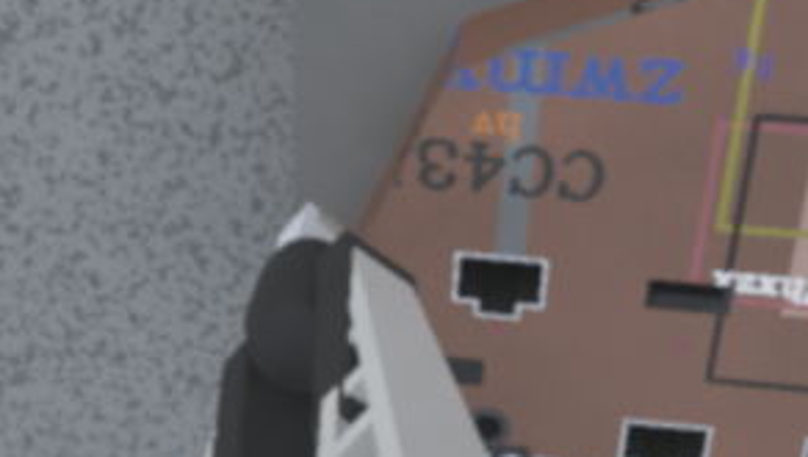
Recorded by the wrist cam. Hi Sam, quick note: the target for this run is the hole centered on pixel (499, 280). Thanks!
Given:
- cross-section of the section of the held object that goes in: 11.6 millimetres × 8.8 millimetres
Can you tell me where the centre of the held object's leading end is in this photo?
(326, 242)
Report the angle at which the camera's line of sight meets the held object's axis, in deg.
24°
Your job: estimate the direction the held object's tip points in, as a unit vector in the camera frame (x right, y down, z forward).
[0.08, -0.43, 0.90]
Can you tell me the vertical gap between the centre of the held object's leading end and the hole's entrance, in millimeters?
1.6 mm
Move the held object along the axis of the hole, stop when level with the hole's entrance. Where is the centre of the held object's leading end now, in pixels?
(328, 237)
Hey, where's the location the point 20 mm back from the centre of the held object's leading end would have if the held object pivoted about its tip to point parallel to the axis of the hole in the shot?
(304, 316)
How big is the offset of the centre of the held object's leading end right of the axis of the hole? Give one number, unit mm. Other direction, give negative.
-25.4
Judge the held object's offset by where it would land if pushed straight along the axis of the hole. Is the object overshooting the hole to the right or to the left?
left
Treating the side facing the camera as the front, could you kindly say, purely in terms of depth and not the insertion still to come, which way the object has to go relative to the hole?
Toward the back
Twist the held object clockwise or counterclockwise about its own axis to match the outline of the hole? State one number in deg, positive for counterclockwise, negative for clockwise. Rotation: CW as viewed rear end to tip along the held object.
+37
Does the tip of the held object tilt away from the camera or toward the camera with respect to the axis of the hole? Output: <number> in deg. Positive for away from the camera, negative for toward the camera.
+6
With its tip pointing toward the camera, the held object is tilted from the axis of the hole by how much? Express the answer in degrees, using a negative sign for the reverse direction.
-6
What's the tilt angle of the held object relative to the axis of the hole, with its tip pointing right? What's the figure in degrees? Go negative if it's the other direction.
-1
